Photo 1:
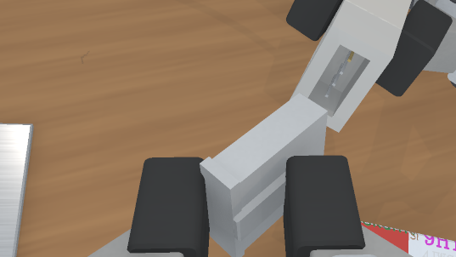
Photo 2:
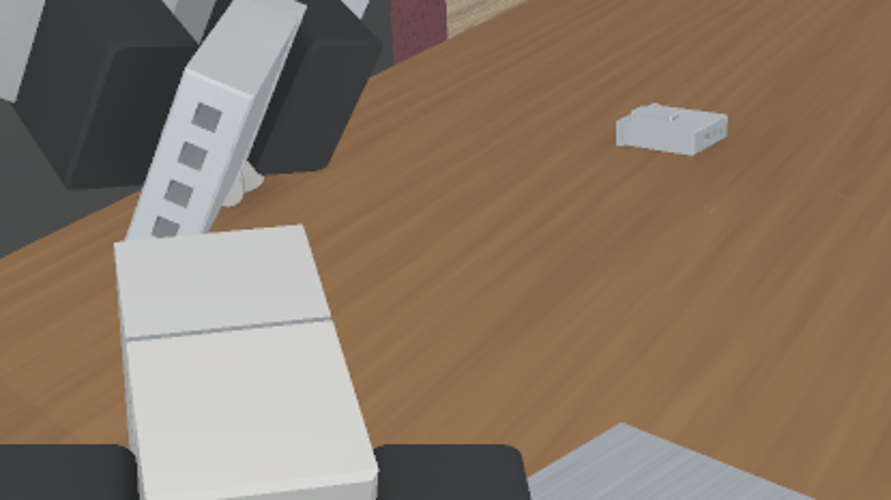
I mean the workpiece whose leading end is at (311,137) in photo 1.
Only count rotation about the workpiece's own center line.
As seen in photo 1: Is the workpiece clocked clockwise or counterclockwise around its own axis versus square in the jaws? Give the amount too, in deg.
2° counterclockwise

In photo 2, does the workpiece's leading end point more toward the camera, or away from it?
toward

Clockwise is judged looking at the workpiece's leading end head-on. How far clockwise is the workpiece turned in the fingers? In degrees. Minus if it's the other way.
+2

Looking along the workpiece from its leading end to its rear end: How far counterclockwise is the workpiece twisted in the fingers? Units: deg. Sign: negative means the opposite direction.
-2
